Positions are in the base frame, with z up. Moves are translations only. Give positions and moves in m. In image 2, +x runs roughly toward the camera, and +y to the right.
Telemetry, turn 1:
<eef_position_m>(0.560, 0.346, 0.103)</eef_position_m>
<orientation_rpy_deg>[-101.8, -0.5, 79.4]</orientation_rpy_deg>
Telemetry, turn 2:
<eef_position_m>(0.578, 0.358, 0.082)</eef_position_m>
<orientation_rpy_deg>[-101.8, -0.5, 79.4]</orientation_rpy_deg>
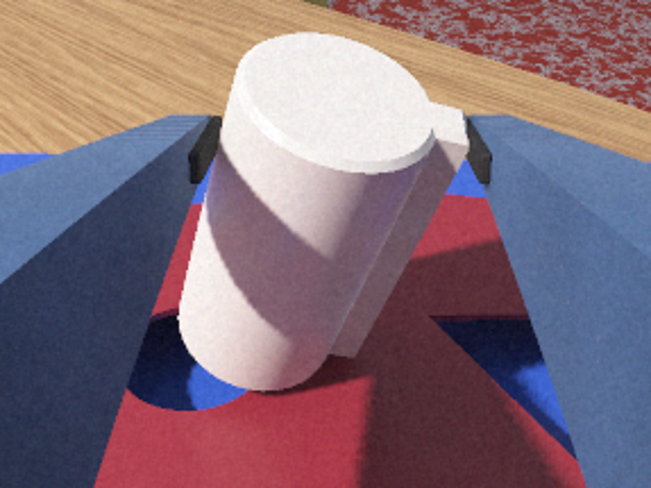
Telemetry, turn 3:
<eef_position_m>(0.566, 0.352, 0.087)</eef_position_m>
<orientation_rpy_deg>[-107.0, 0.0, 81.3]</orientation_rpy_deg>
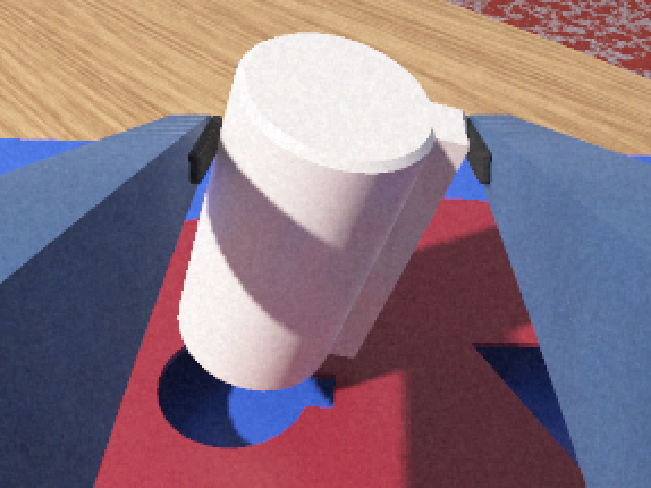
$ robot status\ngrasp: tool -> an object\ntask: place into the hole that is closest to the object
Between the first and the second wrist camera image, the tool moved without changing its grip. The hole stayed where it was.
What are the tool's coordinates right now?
(0.566, 0.352, 0.087)
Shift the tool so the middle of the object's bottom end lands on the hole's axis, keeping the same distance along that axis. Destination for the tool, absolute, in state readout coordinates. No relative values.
(0.572, 0.346, 0.087)
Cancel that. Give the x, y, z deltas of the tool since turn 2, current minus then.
(-0.012, -0.006, 0.005)
